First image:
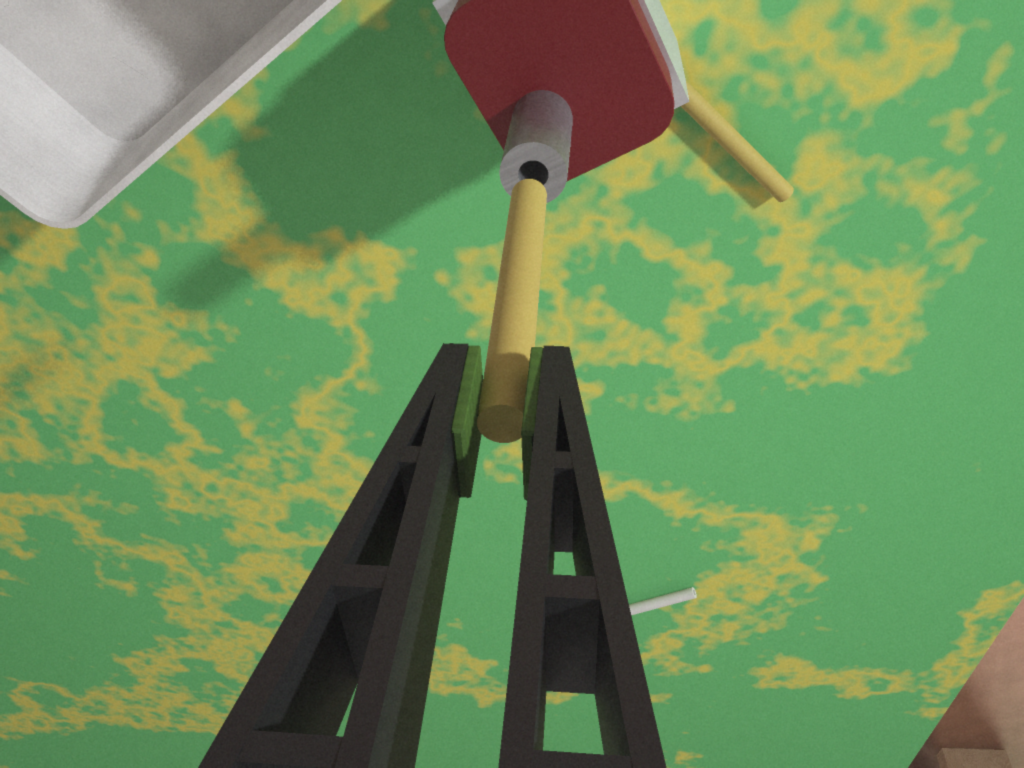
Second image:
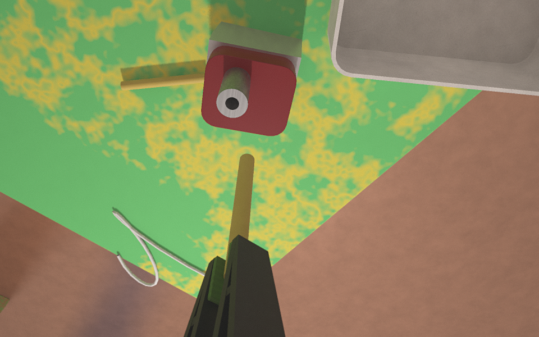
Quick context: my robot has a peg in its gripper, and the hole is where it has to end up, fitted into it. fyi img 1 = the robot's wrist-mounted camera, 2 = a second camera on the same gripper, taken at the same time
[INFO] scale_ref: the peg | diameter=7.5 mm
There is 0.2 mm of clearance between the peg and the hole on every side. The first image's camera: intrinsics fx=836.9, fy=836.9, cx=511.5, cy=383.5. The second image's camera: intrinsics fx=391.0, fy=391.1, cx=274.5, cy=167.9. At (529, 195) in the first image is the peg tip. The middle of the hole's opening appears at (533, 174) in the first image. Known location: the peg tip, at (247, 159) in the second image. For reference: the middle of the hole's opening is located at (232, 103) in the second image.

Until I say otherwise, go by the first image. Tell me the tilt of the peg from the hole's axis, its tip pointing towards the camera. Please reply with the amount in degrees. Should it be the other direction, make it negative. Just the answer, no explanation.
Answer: -1
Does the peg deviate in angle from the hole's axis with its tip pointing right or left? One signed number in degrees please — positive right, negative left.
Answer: -1
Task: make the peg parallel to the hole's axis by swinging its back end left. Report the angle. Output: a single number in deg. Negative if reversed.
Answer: 1
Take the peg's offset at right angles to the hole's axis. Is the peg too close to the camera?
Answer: Yes.
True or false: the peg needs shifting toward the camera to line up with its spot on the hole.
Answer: False
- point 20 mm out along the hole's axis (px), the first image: (527, 211)
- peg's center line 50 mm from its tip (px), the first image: (512, 334)
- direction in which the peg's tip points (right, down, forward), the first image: [0.07, -0.63, 0.77]
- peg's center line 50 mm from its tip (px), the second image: (239, 231)
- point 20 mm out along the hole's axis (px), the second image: (228, 119)
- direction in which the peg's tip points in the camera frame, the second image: [0.00, -0.58, 0.81]
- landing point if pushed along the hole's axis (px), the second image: (251, 122)
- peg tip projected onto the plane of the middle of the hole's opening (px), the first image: (542, 117)
